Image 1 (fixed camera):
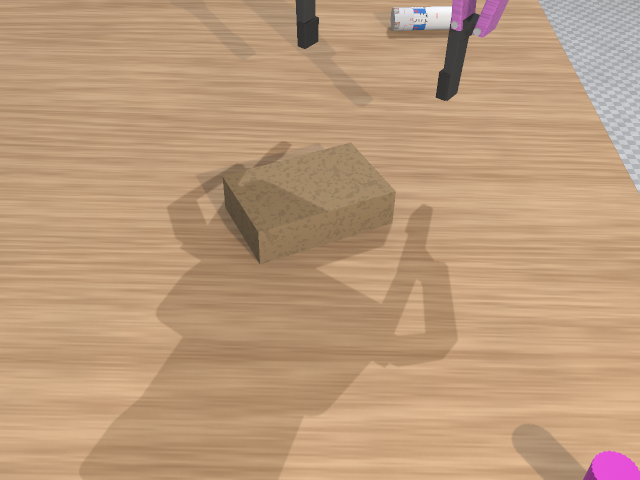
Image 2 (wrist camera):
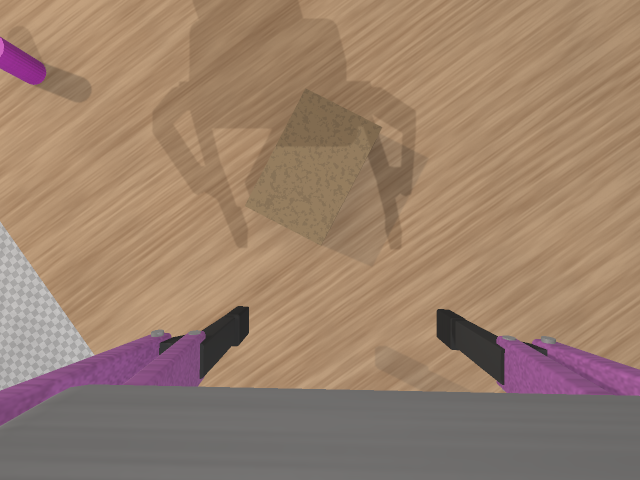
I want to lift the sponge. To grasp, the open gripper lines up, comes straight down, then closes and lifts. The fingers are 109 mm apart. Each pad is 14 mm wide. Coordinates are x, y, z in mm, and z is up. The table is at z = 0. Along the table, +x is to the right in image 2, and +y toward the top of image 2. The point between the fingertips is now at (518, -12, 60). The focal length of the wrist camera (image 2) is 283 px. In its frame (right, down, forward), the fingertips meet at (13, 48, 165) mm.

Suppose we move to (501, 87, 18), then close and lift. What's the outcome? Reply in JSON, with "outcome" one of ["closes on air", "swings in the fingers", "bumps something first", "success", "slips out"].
{"outcome": "success"}

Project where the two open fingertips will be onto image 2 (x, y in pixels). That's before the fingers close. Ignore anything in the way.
(242, 168) and (390, 169)

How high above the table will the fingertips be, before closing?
18 mm
